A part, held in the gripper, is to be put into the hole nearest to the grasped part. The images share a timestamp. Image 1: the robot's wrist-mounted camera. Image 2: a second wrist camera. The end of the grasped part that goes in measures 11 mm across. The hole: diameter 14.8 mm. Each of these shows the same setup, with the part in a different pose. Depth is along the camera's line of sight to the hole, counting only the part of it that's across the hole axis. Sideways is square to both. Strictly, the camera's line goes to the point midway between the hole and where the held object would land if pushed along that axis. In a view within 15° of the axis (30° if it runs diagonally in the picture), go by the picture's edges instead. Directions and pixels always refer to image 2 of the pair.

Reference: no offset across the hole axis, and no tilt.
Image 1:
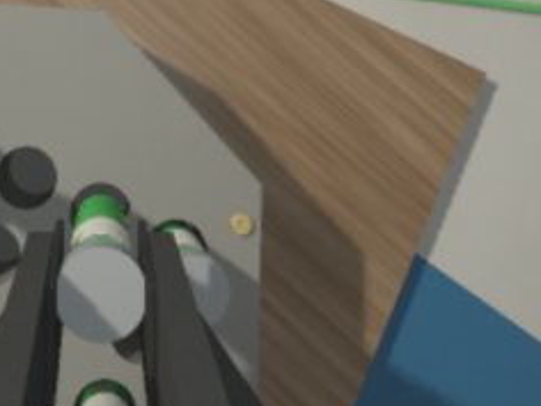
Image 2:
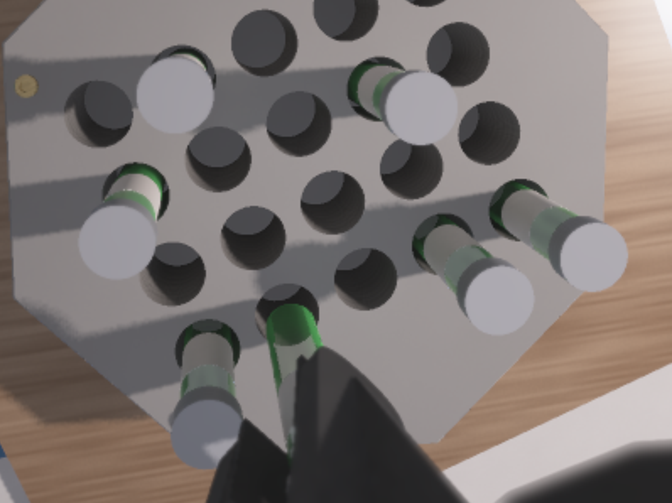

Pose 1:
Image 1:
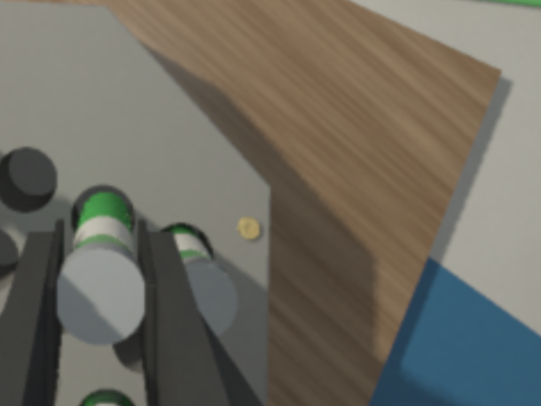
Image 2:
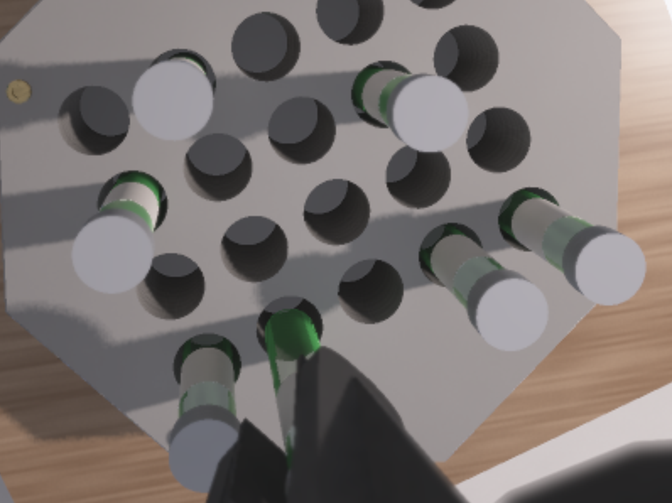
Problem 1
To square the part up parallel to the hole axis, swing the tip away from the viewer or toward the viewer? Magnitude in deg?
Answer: 1° toward

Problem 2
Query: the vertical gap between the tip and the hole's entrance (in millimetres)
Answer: 0

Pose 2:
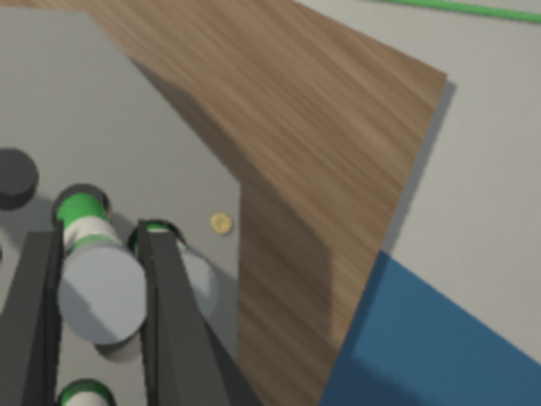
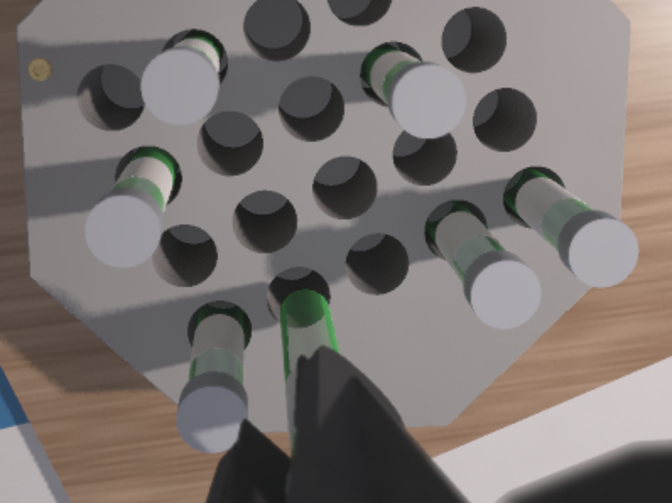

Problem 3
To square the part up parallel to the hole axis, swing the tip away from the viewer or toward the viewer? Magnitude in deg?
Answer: 0°

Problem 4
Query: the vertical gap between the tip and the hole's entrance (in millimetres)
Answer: 9

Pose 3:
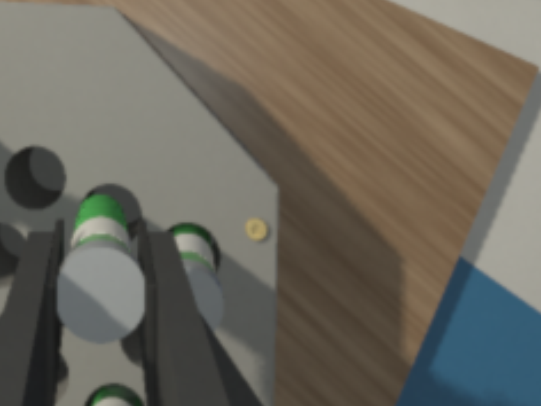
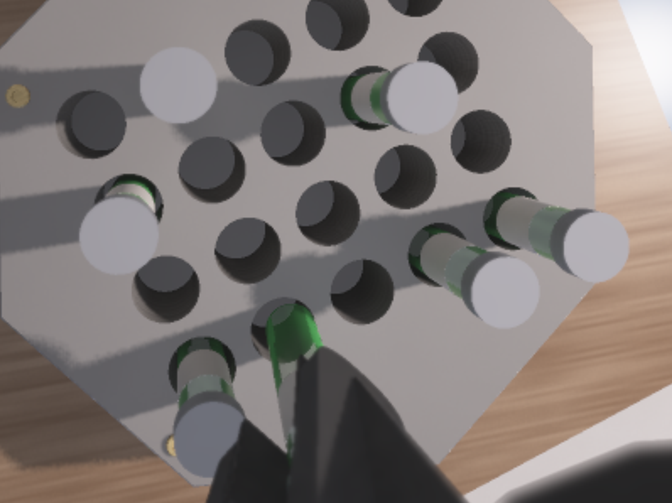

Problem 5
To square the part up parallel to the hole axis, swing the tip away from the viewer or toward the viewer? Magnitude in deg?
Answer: 4° away

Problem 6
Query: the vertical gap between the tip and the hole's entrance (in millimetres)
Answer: 3

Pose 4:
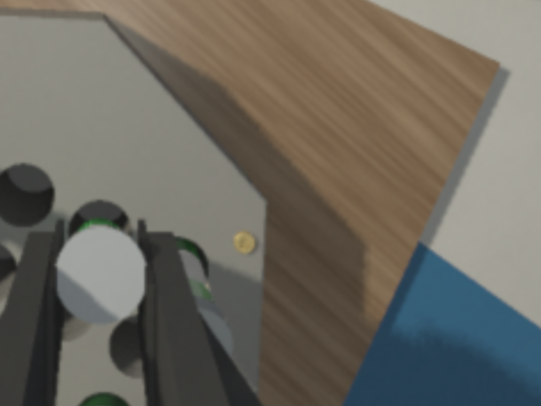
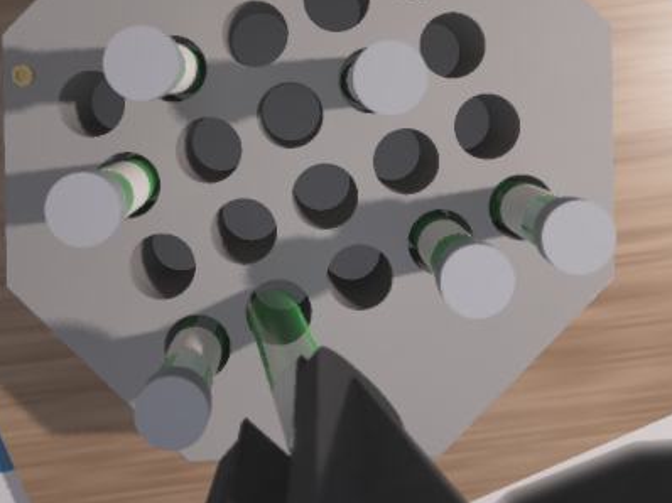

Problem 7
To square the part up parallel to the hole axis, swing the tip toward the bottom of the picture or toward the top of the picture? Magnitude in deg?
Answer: 9° down

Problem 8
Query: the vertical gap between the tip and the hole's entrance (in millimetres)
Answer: 3
